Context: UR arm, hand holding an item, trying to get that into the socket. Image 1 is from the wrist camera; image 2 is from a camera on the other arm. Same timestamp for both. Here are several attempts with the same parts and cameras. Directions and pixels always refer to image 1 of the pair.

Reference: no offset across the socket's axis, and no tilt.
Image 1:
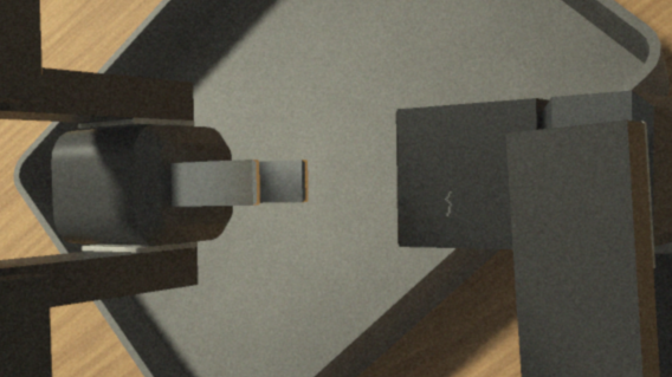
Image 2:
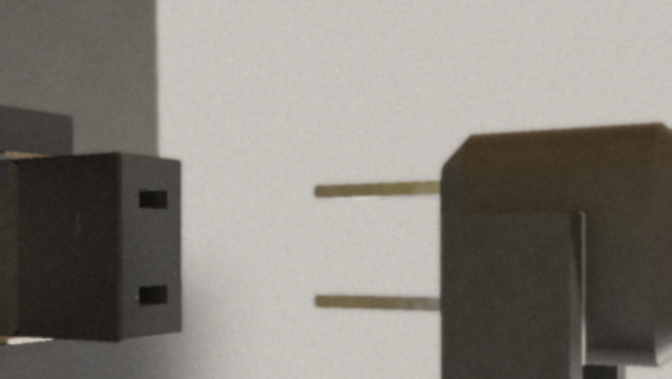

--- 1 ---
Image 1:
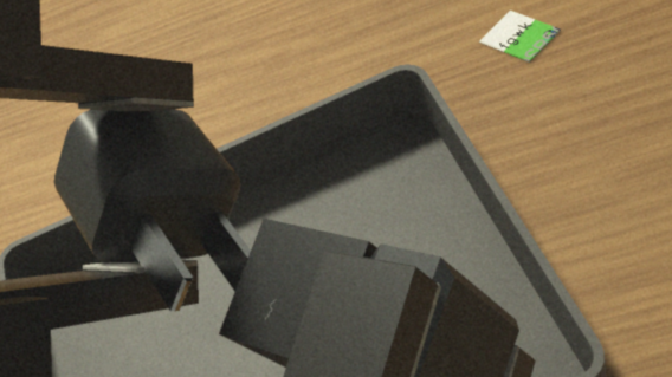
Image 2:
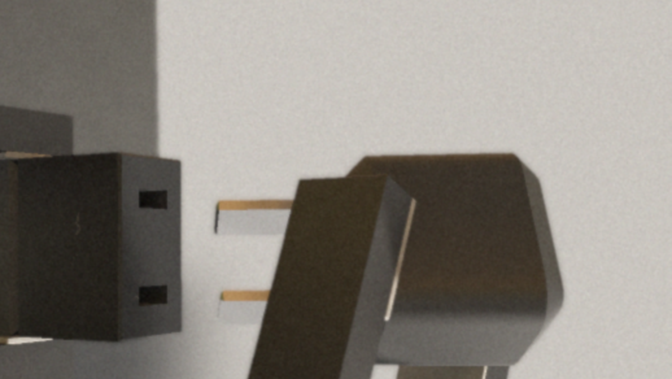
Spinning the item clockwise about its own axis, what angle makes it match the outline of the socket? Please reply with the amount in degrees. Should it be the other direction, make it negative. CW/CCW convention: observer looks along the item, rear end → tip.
-30
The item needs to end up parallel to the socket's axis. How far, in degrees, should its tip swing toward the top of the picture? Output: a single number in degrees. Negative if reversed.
30
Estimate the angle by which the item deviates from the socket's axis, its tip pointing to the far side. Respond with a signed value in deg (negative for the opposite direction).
-5
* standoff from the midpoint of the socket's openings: 0.010 m

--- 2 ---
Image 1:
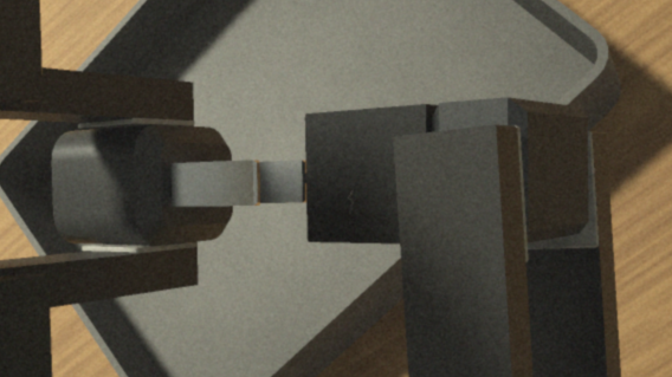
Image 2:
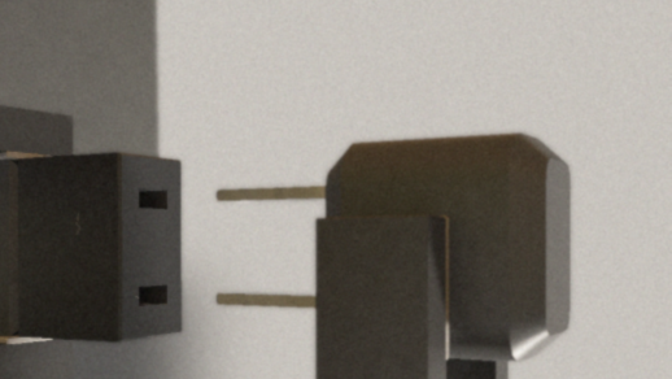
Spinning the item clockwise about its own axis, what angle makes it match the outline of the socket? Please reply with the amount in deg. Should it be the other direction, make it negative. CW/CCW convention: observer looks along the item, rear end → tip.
0
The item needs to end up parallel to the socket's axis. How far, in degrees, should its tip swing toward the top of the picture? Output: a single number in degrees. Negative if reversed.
0
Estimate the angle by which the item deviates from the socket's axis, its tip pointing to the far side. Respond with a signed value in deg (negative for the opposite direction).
0
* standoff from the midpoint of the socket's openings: 0.011 m

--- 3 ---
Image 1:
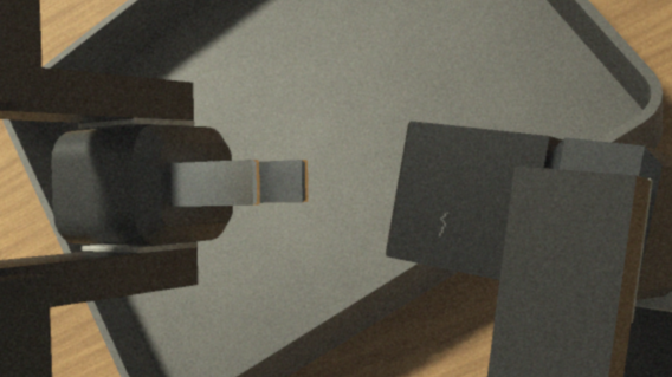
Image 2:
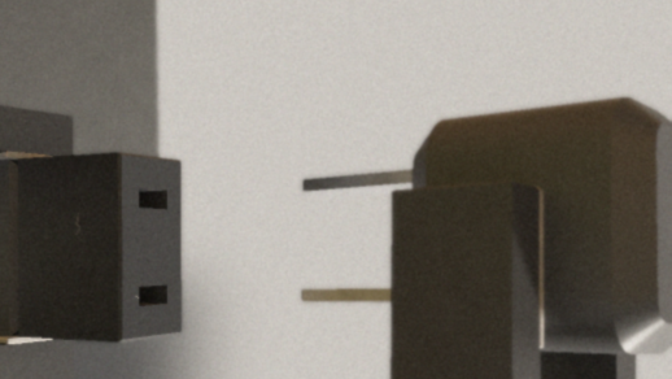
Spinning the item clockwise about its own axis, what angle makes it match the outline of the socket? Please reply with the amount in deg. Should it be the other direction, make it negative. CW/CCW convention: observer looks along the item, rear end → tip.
-4
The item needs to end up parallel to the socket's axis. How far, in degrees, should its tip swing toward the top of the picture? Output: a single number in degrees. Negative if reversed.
-9
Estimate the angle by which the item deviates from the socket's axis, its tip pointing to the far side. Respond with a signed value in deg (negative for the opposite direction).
-2
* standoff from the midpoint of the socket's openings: 0.023 m
